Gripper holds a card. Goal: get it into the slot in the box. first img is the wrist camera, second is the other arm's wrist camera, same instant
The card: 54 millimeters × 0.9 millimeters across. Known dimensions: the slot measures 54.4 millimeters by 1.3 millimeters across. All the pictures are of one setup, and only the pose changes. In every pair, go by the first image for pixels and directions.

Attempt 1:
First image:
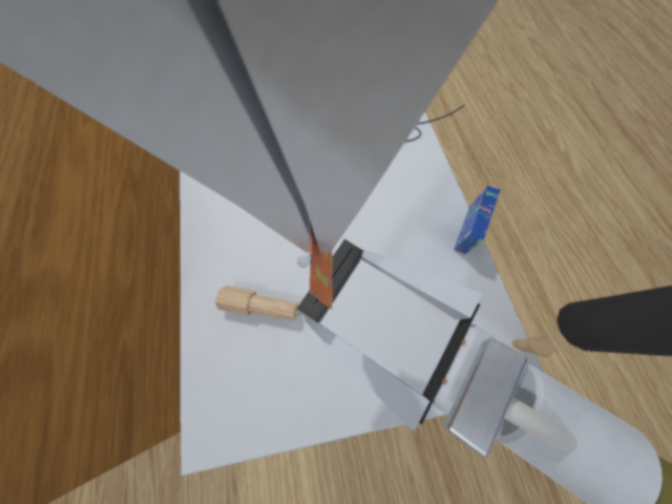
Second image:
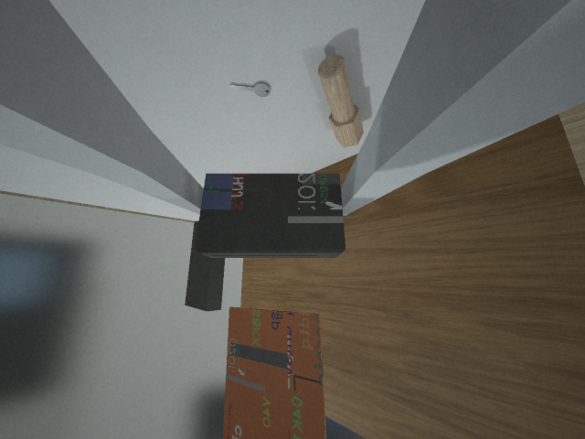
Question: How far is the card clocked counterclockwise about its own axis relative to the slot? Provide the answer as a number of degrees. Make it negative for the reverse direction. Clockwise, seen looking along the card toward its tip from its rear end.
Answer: 34
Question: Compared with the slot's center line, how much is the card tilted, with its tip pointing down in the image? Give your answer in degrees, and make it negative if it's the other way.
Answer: 1
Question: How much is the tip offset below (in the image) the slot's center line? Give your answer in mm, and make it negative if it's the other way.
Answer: 2.6
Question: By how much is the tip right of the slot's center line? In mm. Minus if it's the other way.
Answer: -1.5
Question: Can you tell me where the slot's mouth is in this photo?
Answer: (334, 274)
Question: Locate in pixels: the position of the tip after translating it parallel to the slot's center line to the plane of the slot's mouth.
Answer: (332, 277)

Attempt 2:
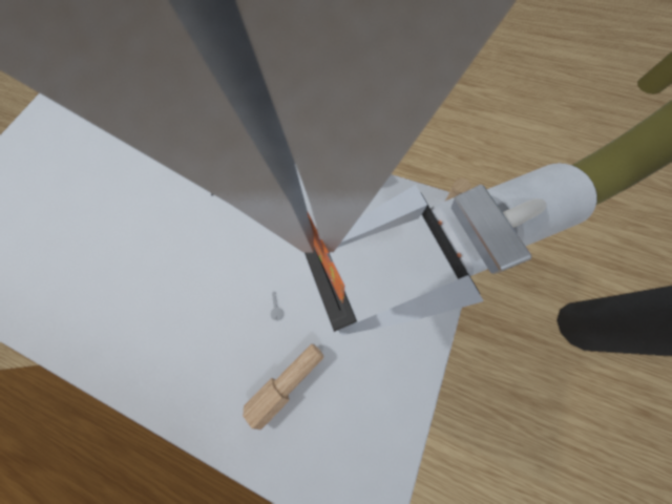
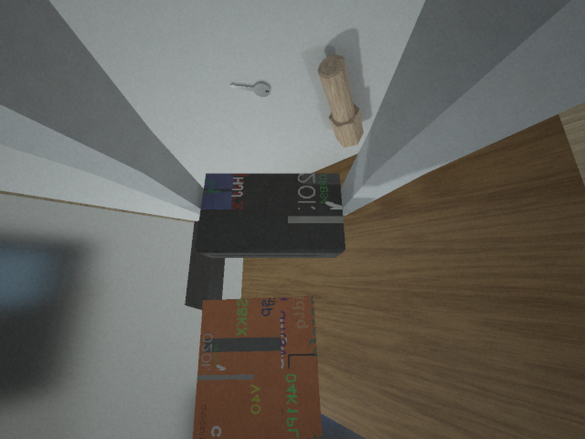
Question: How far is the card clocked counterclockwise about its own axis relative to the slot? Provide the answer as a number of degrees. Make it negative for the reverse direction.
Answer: 4
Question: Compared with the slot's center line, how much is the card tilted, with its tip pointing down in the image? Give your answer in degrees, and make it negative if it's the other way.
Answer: -3
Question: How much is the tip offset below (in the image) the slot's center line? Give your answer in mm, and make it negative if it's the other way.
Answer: -2.3
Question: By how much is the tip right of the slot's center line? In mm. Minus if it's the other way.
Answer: -0.8
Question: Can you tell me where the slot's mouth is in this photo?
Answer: (327, 278)
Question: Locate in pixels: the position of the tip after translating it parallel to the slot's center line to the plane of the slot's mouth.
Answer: (326, 275)

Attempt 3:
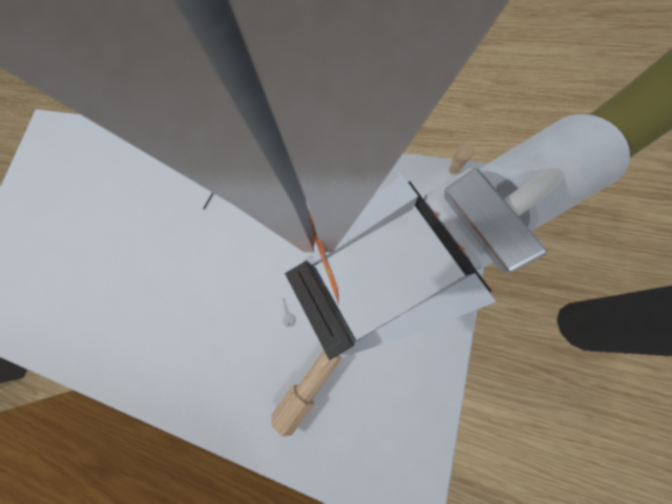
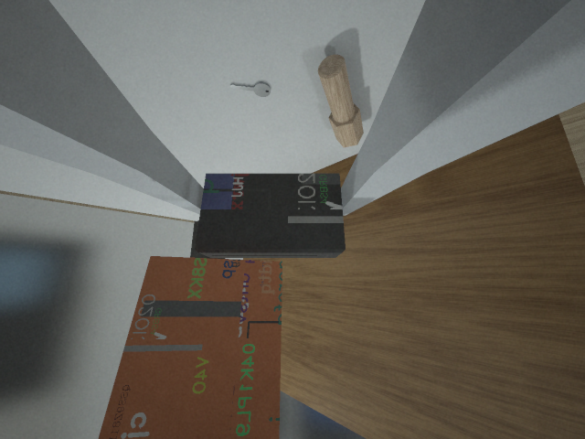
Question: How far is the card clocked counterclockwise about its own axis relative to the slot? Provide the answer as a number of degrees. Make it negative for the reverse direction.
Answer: -9
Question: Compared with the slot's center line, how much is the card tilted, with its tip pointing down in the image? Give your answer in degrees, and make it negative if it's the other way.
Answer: 3
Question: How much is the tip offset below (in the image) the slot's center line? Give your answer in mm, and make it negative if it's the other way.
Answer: -24.1
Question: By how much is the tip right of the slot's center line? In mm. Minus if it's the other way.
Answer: 8.6
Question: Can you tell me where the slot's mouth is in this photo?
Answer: (315, 302)
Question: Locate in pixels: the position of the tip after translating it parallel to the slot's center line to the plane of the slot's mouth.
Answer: (326, 270)

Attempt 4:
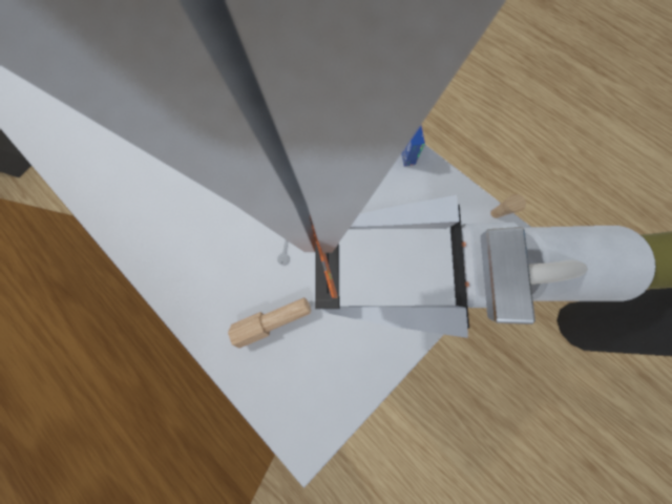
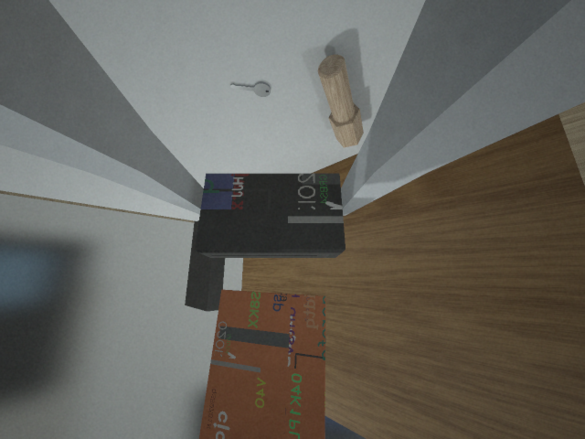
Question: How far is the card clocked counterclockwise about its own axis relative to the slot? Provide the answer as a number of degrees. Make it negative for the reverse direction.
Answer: 16
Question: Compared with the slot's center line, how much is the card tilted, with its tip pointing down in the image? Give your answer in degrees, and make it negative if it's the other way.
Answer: 3
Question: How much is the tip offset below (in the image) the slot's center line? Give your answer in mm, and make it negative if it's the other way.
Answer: 3.6
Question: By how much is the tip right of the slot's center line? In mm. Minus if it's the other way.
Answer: 0.2
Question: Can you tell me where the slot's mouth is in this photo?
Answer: (327, 259)
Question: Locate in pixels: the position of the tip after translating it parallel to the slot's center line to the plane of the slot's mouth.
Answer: (328, 264)
